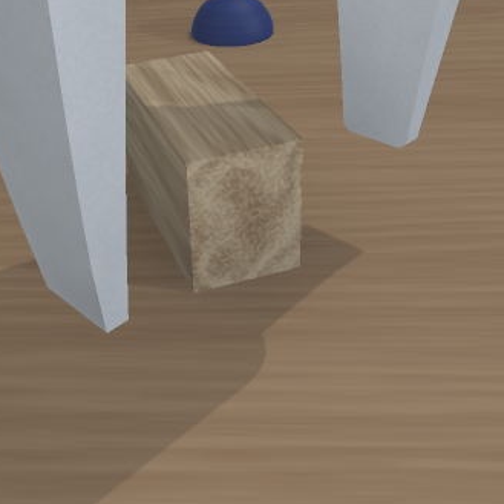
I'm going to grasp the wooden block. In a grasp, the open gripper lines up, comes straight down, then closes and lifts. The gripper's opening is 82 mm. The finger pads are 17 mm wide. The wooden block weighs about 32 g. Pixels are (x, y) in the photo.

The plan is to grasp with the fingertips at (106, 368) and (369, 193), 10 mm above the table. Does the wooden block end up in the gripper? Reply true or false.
false
